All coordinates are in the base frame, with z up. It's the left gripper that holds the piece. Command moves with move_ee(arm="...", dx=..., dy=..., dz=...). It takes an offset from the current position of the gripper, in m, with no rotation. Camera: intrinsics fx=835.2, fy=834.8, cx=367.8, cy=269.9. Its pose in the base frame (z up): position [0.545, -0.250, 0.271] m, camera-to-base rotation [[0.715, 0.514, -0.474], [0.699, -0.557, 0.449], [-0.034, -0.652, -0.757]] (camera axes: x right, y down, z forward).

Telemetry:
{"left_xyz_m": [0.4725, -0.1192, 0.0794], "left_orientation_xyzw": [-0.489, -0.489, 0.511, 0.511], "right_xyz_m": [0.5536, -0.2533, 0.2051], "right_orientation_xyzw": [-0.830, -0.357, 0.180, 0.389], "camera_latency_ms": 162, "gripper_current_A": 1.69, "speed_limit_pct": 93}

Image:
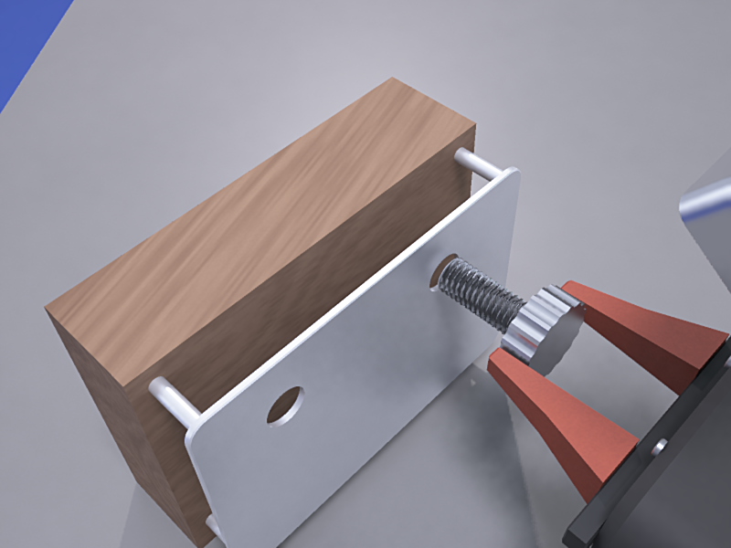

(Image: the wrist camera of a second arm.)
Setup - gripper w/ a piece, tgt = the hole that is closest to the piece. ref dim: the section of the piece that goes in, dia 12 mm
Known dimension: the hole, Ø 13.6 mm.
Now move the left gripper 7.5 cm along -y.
move_ee(arm="left", dx=0.0000, dy=-0.0750, dz=0.0000)
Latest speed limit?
93%
